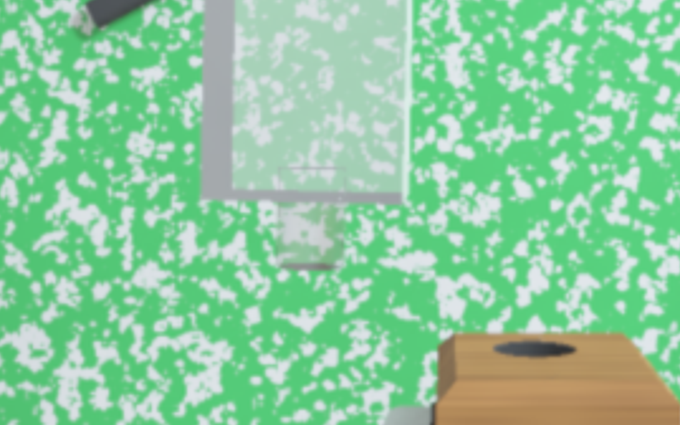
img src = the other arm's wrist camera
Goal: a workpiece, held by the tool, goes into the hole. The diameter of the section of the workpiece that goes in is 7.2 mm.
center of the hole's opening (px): (534, 348)
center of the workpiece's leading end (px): (310, 266)
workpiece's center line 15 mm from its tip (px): (312, 126)
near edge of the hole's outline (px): (538, 357)
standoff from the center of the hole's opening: 6 mm
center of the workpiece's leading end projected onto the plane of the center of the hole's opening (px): (310, 323)
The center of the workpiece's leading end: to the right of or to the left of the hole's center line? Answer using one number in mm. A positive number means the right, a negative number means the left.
-23
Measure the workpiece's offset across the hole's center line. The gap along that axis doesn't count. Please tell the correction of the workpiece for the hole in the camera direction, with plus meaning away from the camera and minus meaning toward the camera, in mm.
-14 mm
